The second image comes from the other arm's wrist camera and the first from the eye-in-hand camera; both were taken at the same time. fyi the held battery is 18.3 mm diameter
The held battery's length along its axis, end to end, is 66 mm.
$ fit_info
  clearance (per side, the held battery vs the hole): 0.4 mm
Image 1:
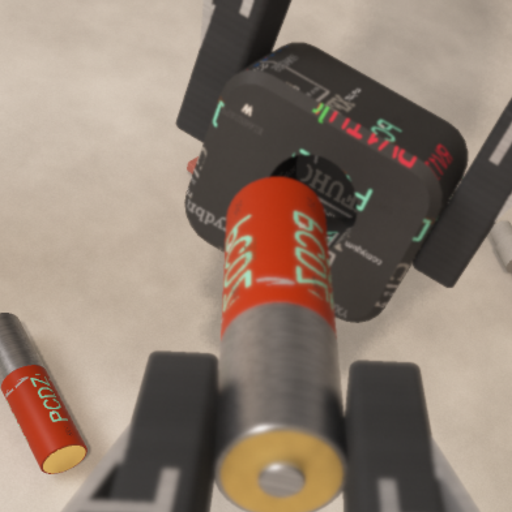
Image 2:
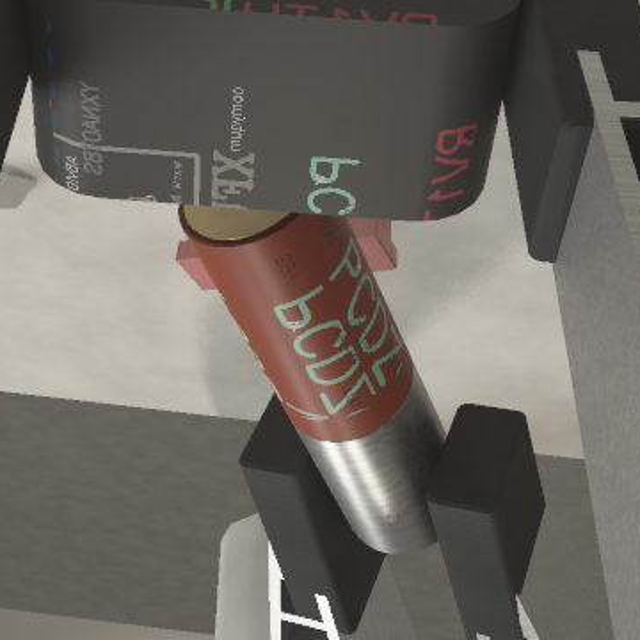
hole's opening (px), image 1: (310, 203)
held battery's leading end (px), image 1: (276, 221)
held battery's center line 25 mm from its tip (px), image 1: (277, 301)
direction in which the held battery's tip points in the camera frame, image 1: [-0.01, -0.72, 0.69]
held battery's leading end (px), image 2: (247, 186)
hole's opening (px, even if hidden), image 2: (274, 112)
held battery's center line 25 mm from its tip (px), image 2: (316, 321)
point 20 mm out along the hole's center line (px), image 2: (265, 237)
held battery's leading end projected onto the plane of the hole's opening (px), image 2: (252, 108)
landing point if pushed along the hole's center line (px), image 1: (298, 199)
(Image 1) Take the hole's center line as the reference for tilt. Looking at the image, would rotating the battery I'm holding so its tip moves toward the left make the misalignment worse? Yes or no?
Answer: Yes
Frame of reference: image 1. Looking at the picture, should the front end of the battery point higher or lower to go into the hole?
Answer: lower
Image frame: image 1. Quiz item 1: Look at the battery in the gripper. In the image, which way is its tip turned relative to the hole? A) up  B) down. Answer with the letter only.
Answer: A
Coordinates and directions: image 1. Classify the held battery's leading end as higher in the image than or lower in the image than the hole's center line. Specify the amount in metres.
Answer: 0.001 m higher
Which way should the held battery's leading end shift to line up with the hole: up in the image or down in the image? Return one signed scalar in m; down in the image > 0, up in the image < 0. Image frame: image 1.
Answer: +0.001
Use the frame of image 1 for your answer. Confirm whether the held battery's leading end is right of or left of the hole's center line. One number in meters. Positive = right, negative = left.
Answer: -0.003
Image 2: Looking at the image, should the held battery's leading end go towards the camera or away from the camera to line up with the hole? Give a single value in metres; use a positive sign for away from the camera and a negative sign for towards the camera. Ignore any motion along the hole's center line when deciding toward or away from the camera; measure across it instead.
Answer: -0.001
